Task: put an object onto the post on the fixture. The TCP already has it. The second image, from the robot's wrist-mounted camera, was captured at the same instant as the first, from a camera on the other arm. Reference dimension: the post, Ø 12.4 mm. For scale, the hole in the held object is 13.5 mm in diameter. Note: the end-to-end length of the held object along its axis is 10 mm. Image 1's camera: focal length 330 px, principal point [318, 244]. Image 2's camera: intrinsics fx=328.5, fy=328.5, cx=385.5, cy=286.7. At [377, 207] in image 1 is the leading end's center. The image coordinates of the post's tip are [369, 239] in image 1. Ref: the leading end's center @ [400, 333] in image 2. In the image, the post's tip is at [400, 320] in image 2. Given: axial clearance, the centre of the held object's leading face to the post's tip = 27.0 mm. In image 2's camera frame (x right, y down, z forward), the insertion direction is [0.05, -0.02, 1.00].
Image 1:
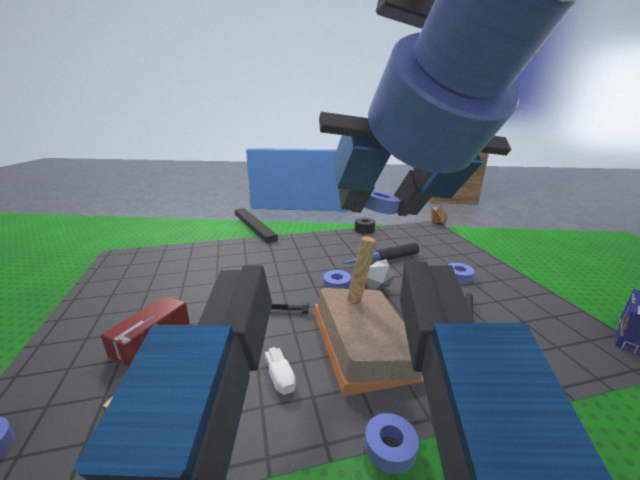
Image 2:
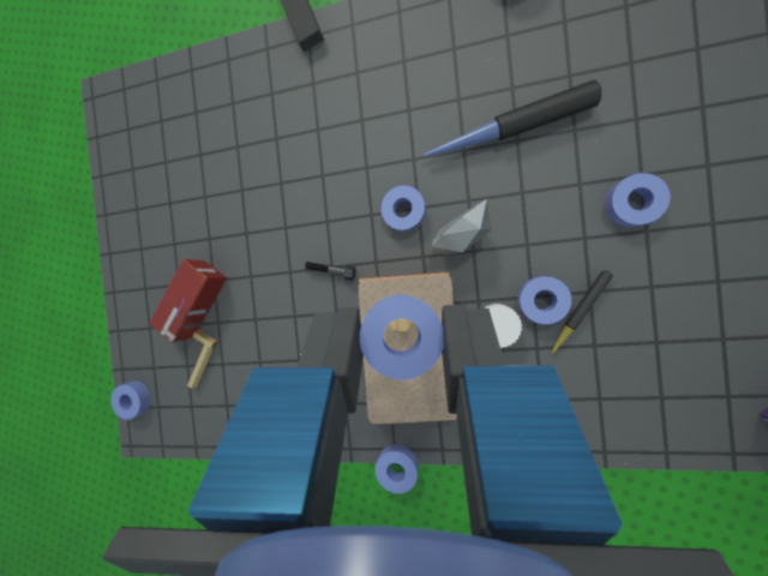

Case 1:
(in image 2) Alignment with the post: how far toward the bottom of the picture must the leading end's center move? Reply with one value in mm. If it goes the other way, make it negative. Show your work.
Leading end at [400, 333], post at [400, 320]
Gap along the axis ≈ 27.0 mm
Pushed straight on, it lands at [400, 323]
Its miss has a component of 3.9 px toward the bottom of the picture
Scale that way ≈ 2.16 px/mm
Offset = 3.9 / 2.16 = 1.8 mm
Answer: -1.8
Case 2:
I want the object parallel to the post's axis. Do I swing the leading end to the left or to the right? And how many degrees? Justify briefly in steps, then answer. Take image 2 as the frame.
Leading end at [400, 333]
10 mm back along its center line: [401, 337]
If it were straight, that would be at [400, 337]
The difference has a component of 1.5 px to the right
At about 2.86 px/mm, that's 1.5 / 2.86 = 0.5 mm
Its back end leans asin(0.5 / 10) = 3° that way, so its leading end points to the left
Answer: 3 degrees right
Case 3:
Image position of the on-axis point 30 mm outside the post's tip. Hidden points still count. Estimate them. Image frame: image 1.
[378, 203]
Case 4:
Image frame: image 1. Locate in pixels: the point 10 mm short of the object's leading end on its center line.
[381, 195]
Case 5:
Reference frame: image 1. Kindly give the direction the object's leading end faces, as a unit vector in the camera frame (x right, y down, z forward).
[-0.22, 0.91, 0.36]
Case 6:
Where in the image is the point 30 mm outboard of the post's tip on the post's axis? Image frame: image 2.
[400, 329]
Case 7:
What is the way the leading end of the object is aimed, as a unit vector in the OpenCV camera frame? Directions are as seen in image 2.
[-0.01, -0.02, 1.00]
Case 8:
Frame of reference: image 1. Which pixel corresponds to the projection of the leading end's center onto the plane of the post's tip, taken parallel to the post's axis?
[369, 239]
